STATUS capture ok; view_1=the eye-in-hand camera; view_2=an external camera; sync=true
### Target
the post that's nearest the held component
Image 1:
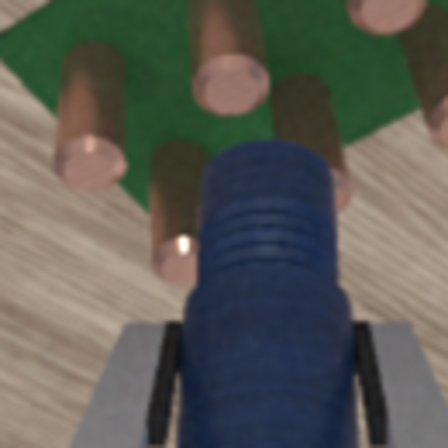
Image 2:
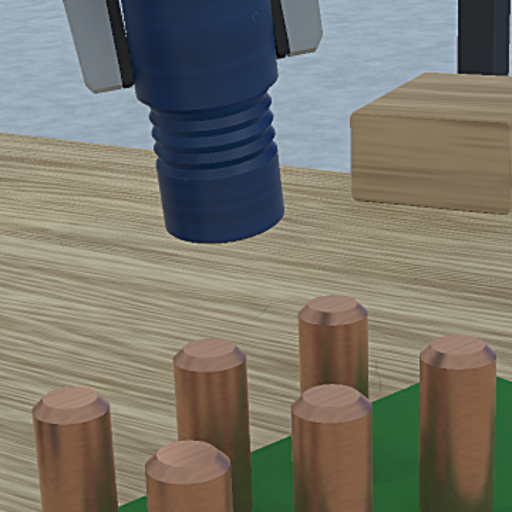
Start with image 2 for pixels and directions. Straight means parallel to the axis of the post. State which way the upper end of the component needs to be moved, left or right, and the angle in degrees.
Right, 5 degrees
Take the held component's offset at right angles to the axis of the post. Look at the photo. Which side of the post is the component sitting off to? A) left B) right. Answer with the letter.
B
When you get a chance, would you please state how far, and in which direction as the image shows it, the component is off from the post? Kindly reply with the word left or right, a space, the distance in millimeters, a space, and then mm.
right 4.0 mm
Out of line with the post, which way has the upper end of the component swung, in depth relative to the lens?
Toward the lens
